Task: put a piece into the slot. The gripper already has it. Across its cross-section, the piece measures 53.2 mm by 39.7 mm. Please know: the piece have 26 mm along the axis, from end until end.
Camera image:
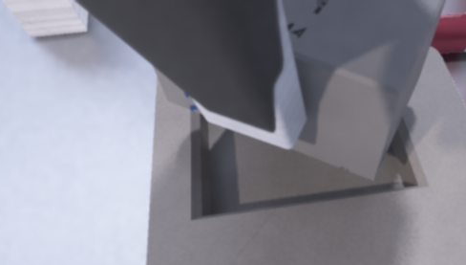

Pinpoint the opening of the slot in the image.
(303, 133)
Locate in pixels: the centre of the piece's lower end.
(304, 90)
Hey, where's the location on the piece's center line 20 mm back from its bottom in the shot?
(304, 14)
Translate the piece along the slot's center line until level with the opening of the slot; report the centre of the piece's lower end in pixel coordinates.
(305, 119)
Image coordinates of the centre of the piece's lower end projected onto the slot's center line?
(300, 105)
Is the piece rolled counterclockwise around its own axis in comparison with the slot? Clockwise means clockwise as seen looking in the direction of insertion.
no
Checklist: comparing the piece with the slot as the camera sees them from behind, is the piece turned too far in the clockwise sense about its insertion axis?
Yes
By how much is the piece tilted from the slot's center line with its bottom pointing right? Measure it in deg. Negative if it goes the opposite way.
-3
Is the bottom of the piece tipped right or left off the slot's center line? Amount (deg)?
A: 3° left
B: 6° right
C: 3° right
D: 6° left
A
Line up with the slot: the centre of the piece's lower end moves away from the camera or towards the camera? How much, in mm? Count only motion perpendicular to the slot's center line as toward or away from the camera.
towards, 5.2 mm
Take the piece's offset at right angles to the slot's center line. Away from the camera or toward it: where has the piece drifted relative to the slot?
Away from it
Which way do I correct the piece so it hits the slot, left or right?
left
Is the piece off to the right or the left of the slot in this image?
The right
